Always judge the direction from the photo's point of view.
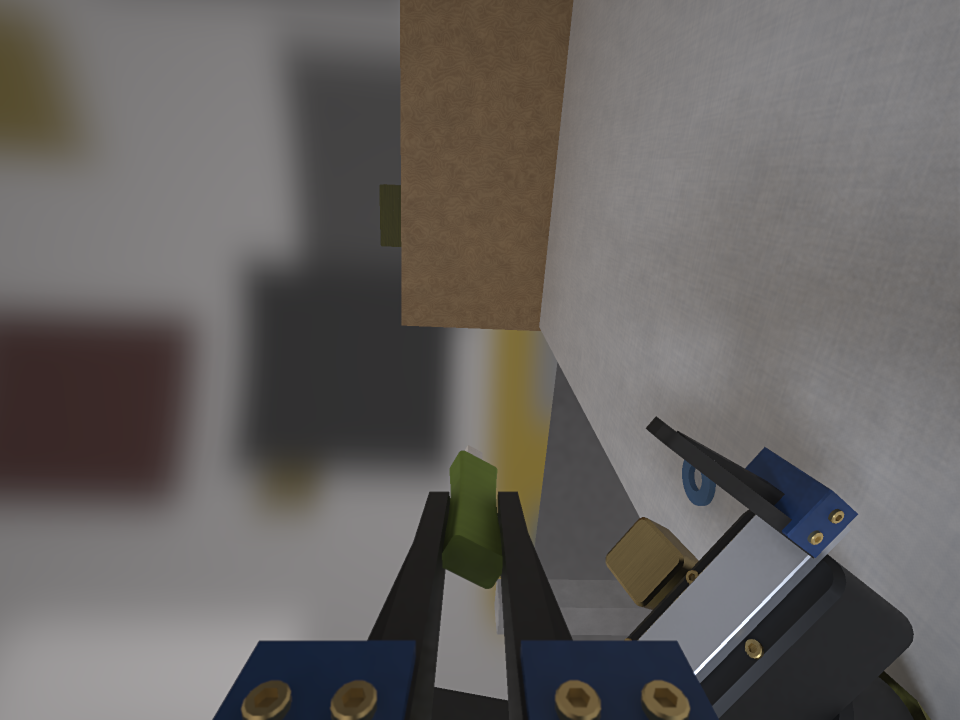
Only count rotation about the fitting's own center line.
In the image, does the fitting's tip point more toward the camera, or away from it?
Away
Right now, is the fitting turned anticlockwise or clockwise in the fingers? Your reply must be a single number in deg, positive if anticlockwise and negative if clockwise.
-30
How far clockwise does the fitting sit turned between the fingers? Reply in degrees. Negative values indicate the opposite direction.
30
